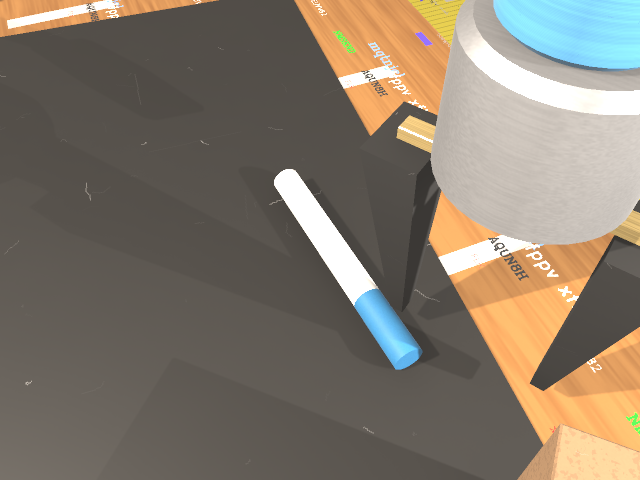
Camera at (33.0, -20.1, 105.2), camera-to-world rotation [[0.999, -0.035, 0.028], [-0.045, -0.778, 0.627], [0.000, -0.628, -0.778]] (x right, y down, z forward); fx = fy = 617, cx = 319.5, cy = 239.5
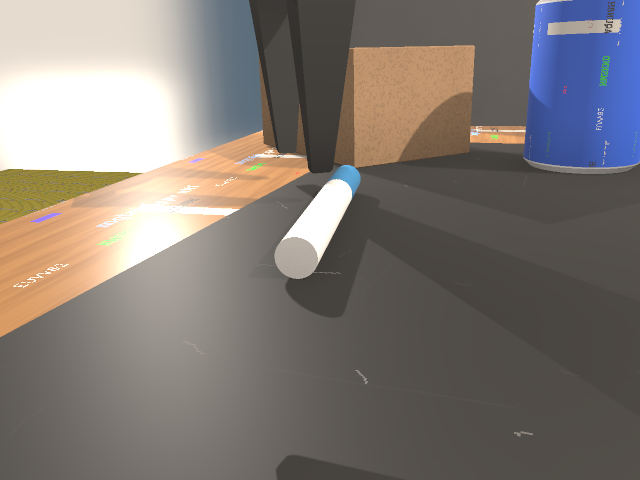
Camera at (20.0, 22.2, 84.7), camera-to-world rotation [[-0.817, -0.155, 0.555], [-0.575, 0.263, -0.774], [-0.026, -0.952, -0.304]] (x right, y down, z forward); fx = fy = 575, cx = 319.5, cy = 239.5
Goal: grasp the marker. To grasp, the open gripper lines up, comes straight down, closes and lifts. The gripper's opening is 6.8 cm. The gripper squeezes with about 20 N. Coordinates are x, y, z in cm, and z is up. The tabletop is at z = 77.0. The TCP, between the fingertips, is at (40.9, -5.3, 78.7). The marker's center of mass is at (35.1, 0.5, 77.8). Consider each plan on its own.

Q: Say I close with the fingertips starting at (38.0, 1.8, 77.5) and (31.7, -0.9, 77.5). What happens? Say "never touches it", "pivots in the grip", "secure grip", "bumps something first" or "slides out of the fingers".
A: secure grip

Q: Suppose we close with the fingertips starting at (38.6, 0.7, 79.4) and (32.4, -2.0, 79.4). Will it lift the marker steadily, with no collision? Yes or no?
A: No

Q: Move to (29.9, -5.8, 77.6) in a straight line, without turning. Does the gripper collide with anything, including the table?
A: Yes.

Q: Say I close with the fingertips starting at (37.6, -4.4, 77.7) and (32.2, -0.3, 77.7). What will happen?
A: A finger hits the marker on the way in.

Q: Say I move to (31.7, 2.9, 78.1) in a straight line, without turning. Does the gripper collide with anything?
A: Yes.

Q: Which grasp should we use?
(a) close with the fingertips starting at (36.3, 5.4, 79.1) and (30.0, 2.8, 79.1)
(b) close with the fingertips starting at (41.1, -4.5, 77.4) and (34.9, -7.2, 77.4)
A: (b)
